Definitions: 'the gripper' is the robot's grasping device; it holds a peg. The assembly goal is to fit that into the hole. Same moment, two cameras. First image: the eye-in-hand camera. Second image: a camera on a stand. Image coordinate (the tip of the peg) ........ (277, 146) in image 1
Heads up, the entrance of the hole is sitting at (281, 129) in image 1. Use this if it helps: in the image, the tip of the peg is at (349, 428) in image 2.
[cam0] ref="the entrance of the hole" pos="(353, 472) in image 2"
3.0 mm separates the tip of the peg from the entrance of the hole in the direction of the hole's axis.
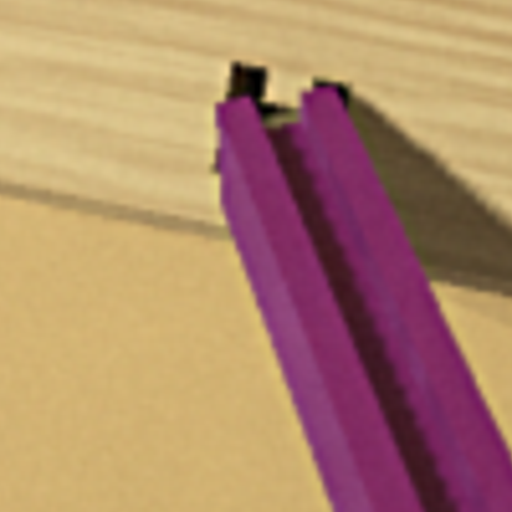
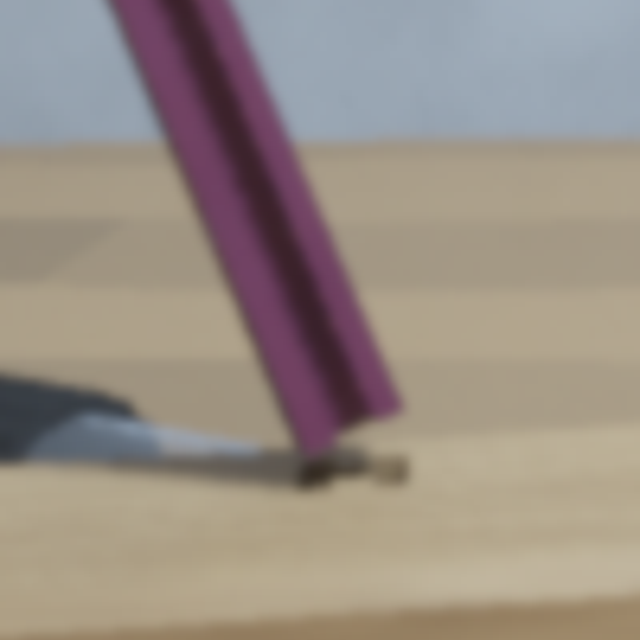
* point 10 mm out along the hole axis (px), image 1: (262, 190)
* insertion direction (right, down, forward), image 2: [0.07, 1.00, 0.05]
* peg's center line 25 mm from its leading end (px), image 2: (205, 88)
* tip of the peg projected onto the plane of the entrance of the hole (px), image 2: (352, 472)
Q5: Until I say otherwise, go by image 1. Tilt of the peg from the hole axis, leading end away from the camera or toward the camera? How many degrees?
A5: toward, 4°
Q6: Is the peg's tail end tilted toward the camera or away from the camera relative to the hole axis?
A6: away
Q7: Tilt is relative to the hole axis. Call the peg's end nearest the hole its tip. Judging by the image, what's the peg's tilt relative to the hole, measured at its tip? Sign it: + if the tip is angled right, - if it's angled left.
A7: -20°
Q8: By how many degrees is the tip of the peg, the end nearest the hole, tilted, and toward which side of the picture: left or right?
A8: 20° to the left
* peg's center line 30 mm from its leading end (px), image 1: (400, 439)
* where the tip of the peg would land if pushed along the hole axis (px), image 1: (282, 128)
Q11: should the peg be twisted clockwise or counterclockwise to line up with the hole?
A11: clockwise
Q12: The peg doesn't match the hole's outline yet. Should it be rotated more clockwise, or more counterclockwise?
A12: It should be rotated more clockwise.
